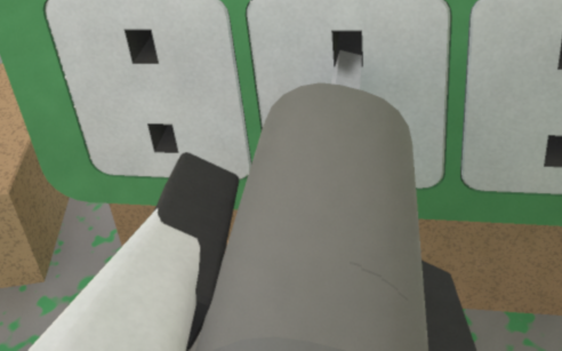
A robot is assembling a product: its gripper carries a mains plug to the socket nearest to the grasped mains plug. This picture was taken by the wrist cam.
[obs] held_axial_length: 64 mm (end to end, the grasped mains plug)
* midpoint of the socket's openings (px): [350, 98]
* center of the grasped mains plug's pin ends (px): [332, 116]
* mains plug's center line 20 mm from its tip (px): [323, 187]
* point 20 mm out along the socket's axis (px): [341, 176]
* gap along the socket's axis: 1.5 mm
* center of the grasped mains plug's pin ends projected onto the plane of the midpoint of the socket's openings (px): [332, 111]
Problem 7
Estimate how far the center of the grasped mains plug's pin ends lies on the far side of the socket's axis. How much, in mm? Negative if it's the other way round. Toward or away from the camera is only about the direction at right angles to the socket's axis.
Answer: 3.5
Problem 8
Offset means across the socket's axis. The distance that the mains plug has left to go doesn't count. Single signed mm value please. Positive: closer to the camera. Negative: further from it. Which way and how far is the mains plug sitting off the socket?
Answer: -3.5
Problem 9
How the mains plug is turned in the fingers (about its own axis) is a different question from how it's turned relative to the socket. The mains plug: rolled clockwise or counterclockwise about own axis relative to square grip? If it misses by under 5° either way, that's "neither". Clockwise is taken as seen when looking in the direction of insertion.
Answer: counterclockwise
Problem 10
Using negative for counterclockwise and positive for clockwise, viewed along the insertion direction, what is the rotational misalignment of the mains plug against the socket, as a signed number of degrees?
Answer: +16.3°
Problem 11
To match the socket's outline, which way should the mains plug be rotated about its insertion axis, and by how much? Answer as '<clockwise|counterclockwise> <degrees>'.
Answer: counterclockwise 16.3
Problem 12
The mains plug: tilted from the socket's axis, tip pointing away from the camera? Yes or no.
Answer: yes
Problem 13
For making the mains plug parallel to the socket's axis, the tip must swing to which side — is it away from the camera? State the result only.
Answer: no
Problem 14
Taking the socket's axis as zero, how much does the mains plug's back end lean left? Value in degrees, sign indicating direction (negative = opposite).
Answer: -0.8
